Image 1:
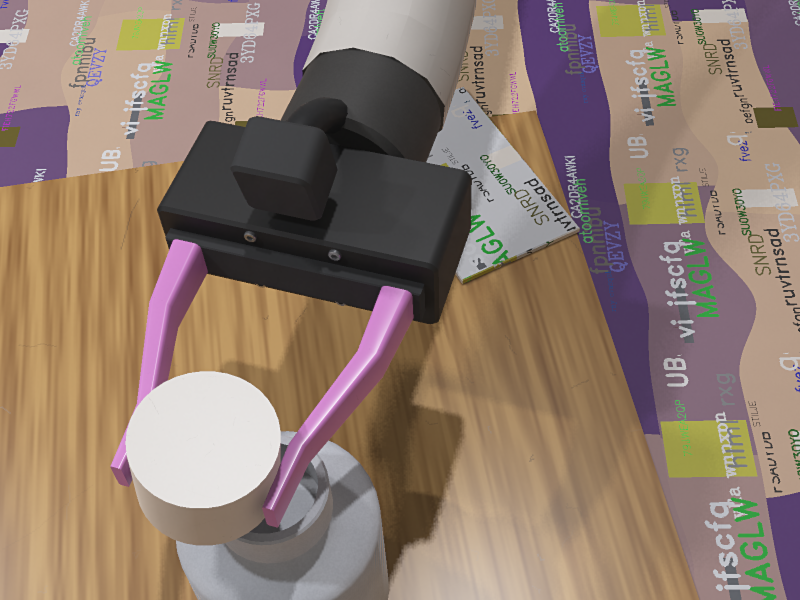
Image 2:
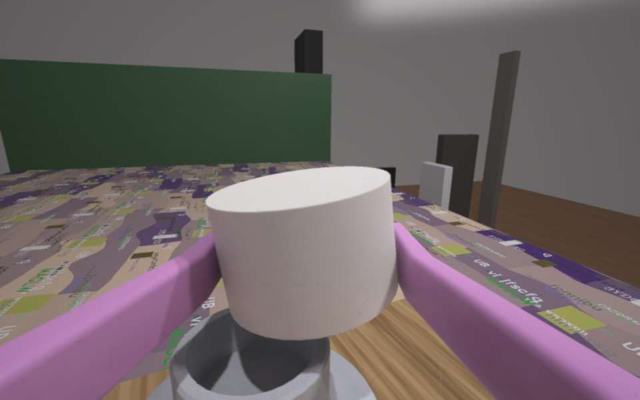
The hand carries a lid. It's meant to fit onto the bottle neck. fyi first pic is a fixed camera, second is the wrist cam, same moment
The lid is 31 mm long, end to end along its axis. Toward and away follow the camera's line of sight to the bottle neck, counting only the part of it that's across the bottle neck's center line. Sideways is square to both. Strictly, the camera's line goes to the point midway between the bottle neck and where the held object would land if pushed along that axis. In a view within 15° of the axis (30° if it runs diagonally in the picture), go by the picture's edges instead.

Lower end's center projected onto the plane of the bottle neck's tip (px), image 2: (313, 324)
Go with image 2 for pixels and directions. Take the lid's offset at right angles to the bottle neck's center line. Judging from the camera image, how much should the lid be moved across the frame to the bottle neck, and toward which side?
18.0 mm toward the left
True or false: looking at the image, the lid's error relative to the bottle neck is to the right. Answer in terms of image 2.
True
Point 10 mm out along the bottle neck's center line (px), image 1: (264, 474)
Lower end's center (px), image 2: (313, 284)
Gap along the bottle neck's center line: 14.0 mm
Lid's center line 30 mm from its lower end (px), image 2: (299, 188)
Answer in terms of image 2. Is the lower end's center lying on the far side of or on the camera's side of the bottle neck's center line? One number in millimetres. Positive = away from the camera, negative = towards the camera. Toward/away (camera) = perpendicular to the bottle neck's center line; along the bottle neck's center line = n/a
6.4
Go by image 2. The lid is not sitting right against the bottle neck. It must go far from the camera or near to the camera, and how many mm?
Near to the camera, by 6.4 mm.
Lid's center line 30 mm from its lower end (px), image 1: (203, 439)
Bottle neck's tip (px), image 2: (253, 342)
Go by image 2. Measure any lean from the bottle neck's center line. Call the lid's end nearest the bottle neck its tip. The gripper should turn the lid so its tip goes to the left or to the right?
So the tip goes to the left.
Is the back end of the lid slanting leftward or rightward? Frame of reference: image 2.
It slants leftward.
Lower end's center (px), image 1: (208, 478)
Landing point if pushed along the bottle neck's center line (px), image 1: (215, 496)
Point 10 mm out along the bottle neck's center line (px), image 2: (251, 312)
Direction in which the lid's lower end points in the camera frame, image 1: [-0.09, 0.56, 0.82]
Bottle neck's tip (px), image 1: (268, 487)
